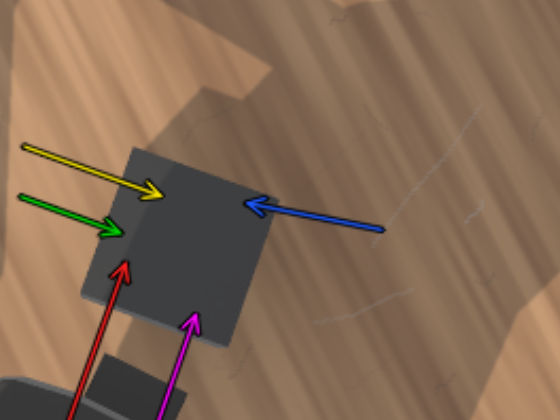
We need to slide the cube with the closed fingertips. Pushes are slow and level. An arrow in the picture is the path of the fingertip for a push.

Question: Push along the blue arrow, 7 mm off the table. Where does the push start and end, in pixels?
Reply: From [382, 229] to [247, 203]

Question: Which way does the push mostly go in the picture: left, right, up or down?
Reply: left

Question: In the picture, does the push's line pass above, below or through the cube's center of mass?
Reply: Above it

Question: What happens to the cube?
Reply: It slides, and turns counterclockwise by about 20° (seen from above).
